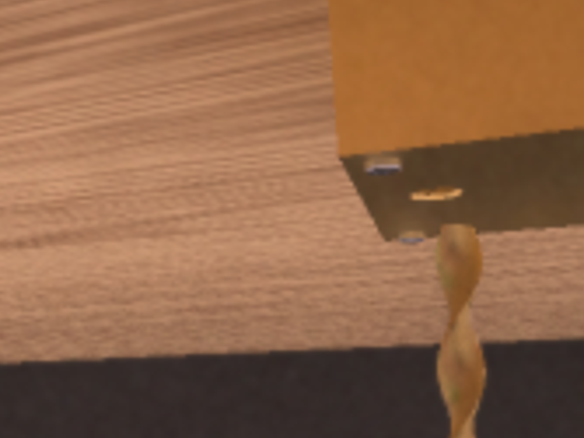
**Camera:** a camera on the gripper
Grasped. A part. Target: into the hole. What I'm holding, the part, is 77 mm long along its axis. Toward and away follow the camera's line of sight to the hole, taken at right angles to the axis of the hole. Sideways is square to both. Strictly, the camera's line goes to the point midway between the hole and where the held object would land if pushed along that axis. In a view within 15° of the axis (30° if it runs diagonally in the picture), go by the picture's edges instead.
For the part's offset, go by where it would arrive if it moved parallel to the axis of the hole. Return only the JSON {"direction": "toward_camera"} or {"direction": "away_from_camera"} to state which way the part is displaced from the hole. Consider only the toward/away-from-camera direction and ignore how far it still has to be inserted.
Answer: {"direction": "toward_camera"}

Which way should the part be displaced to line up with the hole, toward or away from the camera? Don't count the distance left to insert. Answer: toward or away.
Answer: away

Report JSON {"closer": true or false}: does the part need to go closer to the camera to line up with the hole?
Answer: {"closer": false}

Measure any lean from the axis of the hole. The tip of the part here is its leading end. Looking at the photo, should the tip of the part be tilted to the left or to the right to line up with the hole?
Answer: To the left.

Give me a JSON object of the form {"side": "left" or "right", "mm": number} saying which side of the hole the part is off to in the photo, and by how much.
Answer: {"side": "right", "mm": 2.7}
